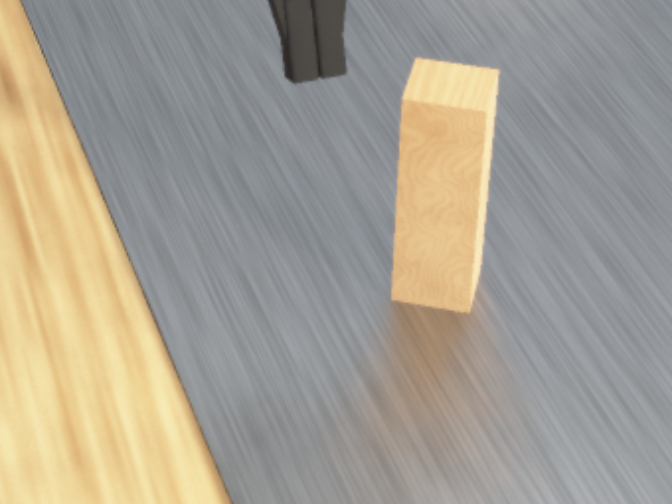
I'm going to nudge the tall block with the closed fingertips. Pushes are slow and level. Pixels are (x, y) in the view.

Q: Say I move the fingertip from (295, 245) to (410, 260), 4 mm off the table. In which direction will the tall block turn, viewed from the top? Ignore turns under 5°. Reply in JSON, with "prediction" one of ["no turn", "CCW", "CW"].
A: {"prediction": "CW"}

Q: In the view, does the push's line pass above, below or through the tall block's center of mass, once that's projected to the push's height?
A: Above it

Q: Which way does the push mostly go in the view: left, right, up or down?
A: right
